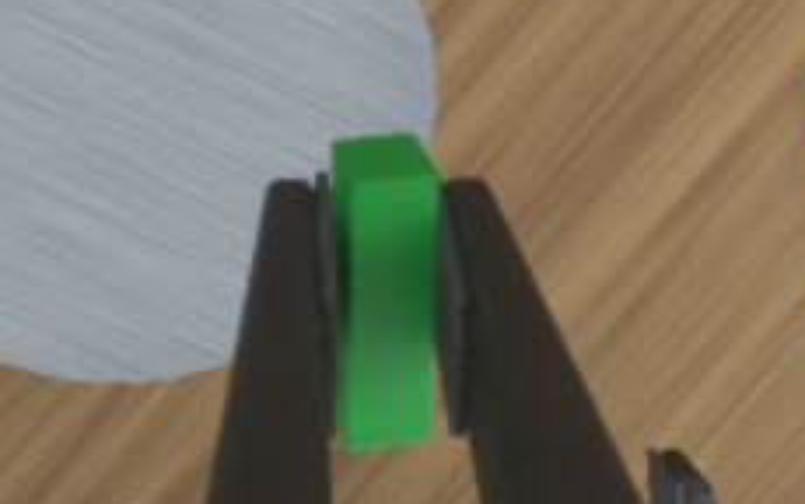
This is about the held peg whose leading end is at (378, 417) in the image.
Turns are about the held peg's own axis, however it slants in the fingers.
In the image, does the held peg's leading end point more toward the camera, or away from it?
away
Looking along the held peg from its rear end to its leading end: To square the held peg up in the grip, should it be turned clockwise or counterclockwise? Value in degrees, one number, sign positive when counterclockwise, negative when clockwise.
-11.5
